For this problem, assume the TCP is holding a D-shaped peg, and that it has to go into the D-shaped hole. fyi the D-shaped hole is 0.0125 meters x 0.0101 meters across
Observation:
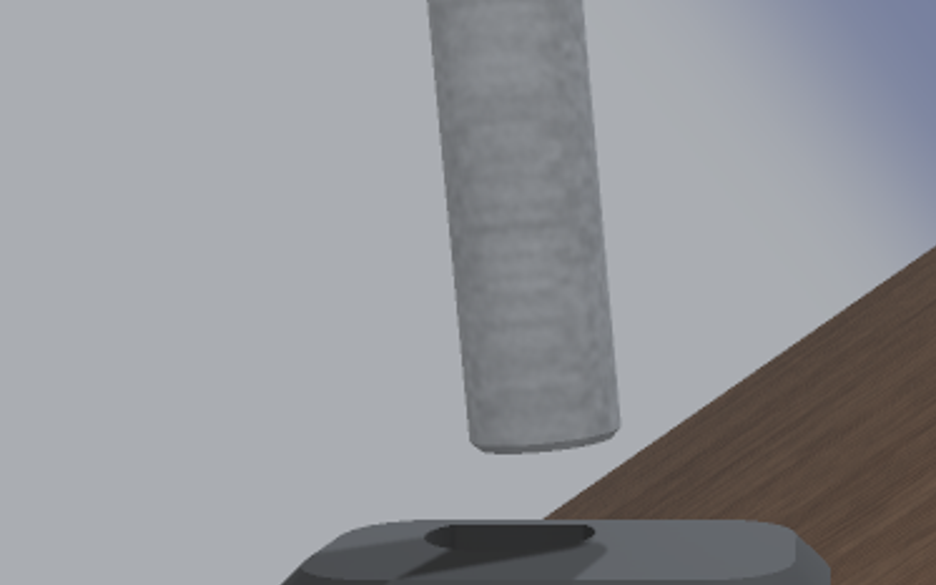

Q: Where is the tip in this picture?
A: [546, 442]

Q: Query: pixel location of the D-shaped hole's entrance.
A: [510, 534]

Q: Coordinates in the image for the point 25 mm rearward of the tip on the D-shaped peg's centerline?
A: [515, 102]

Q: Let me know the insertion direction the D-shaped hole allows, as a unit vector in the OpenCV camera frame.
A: [0.00, 1.00, 0.06]

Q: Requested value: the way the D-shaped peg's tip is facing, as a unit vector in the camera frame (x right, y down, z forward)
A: [0.08, 0.99, 0.07]

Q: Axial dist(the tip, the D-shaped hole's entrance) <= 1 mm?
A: no

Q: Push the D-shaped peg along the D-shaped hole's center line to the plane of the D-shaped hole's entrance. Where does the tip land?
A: [547, 533]

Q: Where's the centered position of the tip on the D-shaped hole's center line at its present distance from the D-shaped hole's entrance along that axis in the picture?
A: [509, 443]

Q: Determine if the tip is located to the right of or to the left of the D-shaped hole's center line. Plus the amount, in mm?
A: right, 2.7 mm

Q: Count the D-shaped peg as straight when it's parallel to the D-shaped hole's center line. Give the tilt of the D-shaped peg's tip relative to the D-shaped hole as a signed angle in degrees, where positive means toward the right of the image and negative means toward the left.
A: +5°

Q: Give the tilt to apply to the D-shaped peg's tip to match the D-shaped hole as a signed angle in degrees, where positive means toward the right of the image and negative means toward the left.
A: -5°
